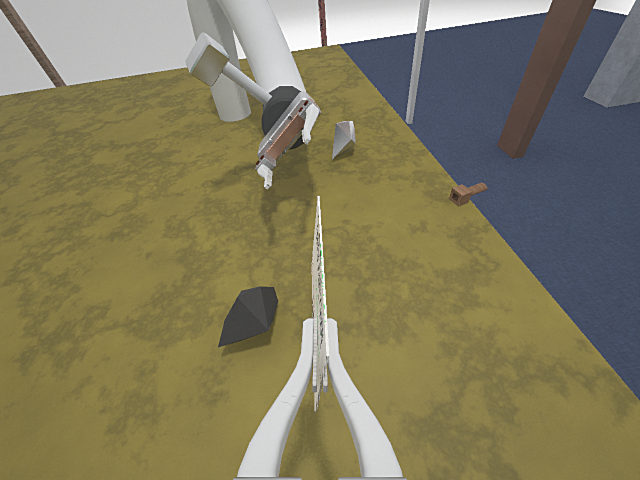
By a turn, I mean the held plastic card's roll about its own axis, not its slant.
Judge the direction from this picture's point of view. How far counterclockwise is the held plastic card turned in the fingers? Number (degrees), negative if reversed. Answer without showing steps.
-5
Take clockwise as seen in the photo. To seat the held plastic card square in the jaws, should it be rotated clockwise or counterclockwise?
Counterclockwise
